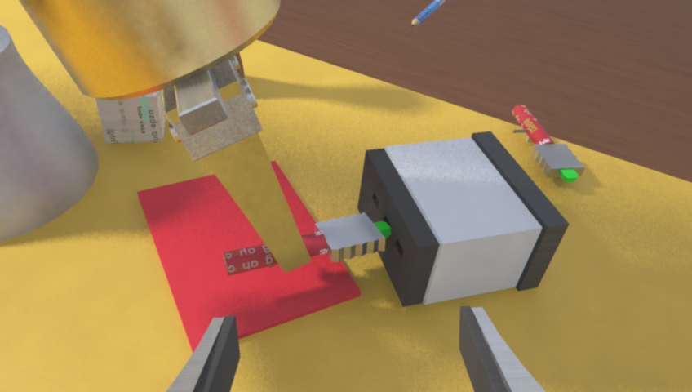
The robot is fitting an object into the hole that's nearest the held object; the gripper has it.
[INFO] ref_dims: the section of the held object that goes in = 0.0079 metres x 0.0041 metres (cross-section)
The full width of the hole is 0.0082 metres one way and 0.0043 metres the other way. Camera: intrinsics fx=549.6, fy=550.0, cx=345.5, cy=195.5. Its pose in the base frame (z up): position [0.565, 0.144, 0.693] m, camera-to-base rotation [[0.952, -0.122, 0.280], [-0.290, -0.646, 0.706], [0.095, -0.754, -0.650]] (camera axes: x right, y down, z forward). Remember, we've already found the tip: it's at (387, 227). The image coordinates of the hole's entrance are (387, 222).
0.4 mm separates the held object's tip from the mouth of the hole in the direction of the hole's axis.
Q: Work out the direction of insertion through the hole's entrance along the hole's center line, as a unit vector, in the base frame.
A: [1.00, 0.00, 0.00]

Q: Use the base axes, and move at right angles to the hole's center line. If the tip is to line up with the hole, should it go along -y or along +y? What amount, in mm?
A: +y, 2.3 mm

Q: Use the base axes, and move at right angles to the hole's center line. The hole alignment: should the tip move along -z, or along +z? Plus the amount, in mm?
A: +z, 0.5 mm

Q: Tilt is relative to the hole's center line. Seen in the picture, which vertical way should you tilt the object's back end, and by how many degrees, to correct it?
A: Up, 4°

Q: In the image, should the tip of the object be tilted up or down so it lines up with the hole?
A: down

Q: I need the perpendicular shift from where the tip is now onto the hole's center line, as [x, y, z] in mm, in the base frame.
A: [0.0, 2.3, 0.5]

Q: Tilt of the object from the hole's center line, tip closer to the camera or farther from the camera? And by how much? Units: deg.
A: Farther, 3°

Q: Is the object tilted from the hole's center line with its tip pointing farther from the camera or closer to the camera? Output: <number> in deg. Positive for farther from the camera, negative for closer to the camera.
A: 3

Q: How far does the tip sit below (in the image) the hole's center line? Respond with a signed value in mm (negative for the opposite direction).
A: 2.0
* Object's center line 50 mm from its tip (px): (270, 254)
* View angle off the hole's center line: 70°
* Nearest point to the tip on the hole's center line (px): (386, 223)
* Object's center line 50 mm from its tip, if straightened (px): (267, 245)
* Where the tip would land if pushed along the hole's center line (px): (388, 227)
